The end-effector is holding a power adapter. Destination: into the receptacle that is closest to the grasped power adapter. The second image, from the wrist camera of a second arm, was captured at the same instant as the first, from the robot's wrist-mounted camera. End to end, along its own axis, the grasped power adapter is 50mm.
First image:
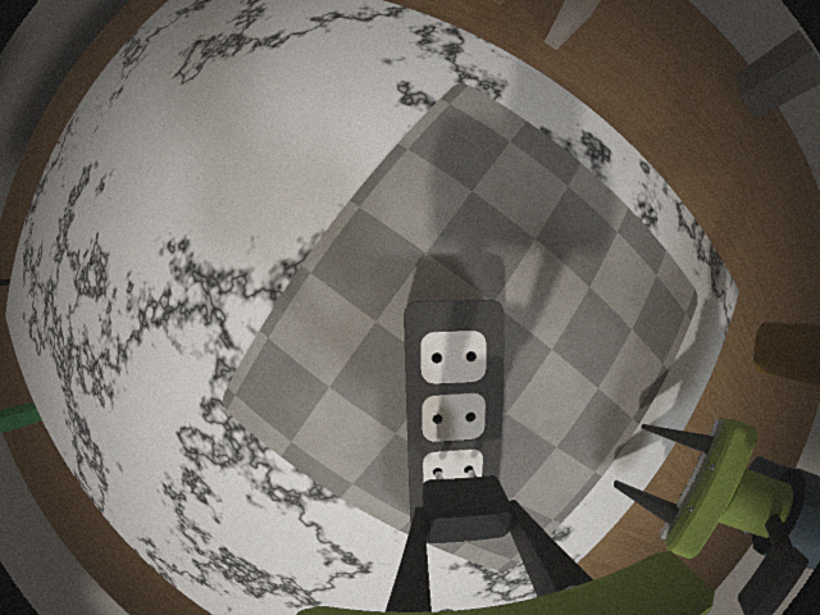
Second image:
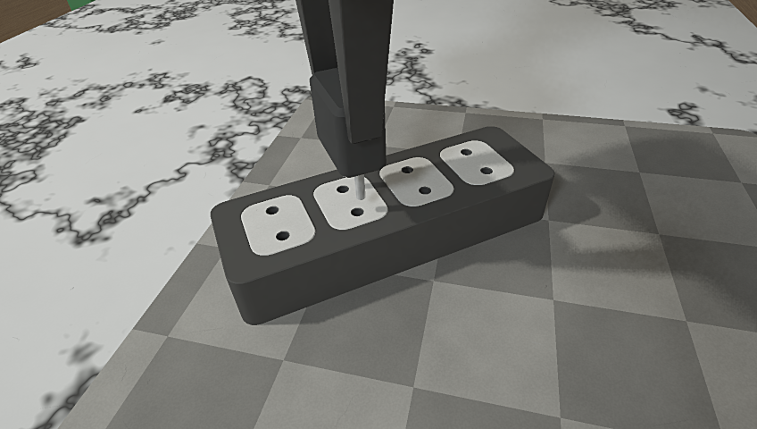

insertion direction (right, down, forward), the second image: [0.04, 0.75, 0.66]
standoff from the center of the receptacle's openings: 7.6 mm
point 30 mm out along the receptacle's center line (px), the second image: (344, 147)
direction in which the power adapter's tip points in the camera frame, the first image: [0.00, 0.00, 1.00]
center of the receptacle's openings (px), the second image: (349, 200)
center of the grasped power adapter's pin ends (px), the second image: (353, 186)
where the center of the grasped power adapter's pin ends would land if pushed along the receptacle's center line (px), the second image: (354, 198)
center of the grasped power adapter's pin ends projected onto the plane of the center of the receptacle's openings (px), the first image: (453, 467)
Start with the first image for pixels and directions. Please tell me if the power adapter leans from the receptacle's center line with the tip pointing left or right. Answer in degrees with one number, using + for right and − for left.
0
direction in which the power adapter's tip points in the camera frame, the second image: [0.04, 0.75, 0.66]
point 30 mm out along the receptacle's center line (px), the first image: (460, 498)
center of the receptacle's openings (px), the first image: (453, 470)
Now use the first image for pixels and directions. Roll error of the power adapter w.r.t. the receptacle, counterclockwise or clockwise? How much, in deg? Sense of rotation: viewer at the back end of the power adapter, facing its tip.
2 degrees clockwise
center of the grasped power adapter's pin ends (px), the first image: (455, 473)
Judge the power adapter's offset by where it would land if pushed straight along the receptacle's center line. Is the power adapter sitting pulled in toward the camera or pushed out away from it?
Pulled in toward the camera, 2.5 mm.
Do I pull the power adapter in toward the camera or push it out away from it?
Push it out away from the camera, 2.5 mm.
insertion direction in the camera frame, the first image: [0.00, 0.00, 1.00]
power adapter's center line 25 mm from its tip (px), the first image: (461, 497)
